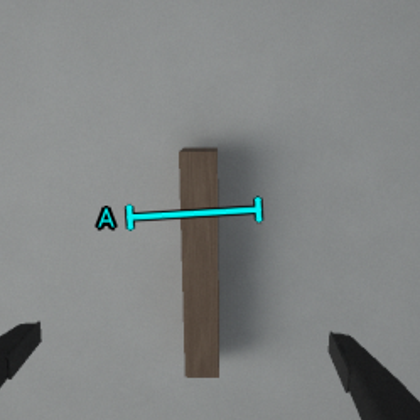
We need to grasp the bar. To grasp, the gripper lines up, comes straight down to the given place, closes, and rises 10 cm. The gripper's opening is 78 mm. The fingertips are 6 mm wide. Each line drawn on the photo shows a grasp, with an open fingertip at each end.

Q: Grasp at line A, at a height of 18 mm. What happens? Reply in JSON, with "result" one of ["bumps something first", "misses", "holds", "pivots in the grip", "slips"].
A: {"result": "holds"}
